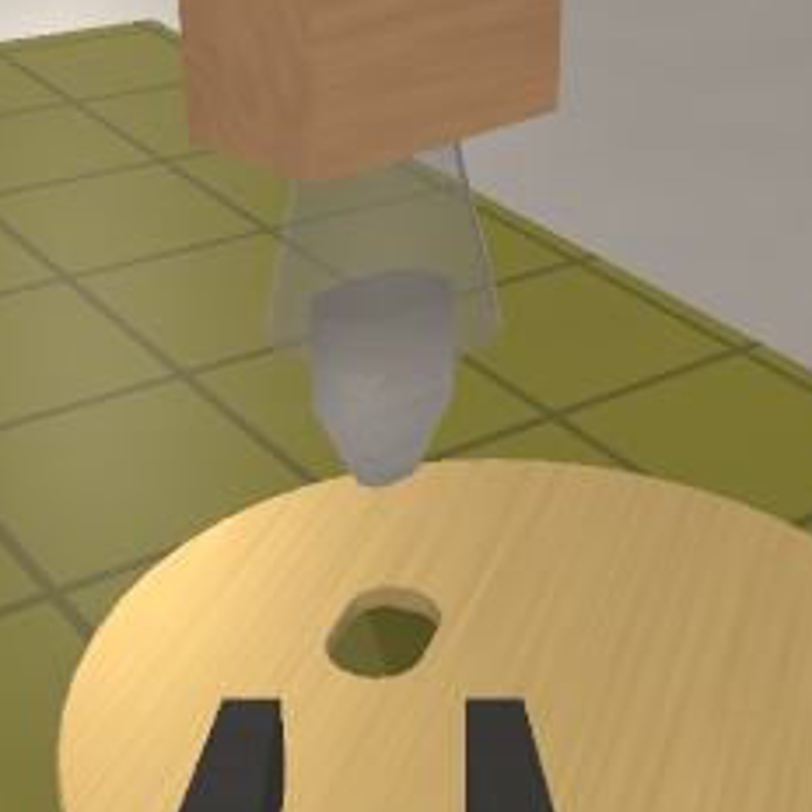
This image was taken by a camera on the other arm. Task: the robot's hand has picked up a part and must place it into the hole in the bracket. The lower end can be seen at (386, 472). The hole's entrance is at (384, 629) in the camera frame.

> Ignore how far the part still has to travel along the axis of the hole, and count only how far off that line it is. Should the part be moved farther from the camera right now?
Yes

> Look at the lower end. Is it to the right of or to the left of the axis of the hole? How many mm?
0 mm

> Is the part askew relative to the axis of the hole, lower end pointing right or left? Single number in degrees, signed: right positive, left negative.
+2.9

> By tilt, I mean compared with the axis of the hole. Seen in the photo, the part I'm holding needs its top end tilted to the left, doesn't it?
No

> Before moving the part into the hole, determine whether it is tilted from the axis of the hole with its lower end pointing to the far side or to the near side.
near side

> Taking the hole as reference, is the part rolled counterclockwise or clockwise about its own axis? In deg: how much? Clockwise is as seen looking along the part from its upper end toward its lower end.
25.6° clockwise

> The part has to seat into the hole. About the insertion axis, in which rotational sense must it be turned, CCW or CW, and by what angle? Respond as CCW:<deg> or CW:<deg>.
CCW:25.6

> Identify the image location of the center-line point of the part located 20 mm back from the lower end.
(382, 291)

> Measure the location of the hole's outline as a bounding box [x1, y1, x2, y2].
[326, 586, 441, 676]

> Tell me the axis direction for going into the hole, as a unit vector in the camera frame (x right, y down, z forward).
[-0.05, 0.86, 0.51]

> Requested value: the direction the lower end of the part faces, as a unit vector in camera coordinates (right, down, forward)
[0.00, 0.89, 0.46]

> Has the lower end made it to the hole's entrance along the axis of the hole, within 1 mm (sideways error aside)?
no

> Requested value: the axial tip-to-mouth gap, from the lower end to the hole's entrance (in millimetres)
26

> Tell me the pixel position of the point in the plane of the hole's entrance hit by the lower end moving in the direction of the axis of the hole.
(379, 666)

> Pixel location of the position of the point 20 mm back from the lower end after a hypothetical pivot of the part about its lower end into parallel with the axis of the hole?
(393, 297)

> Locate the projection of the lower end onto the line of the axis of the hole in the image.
(392, 439)

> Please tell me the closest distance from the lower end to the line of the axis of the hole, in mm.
7
